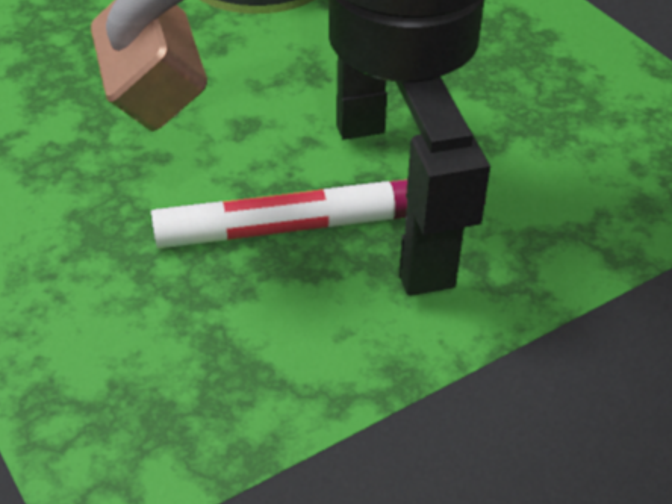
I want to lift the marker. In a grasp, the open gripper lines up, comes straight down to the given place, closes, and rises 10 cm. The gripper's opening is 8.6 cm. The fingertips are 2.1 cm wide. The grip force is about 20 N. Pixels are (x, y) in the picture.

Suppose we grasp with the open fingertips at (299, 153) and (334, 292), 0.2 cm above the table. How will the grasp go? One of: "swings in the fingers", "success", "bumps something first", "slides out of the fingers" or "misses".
success
